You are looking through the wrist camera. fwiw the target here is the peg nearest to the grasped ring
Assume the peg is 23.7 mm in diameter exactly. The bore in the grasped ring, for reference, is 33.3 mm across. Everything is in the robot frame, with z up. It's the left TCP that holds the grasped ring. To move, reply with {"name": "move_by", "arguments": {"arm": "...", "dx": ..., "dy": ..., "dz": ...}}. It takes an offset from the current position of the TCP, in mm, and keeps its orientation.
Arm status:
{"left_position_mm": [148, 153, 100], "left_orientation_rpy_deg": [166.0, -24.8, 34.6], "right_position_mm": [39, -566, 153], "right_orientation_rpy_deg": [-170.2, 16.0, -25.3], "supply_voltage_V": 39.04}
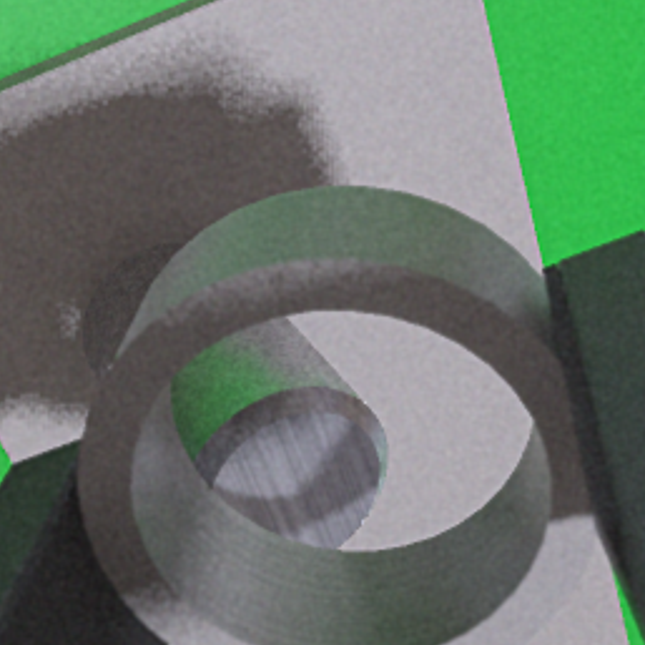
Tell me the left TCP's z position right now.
100 mm
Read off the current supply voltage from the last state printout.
39.04 V
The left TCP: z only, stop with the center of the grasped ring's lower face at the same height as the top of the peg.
{"name": "move_by", "arguments": {"arm": "left", "dx": 0, "dy": 0, "dz": -13}}
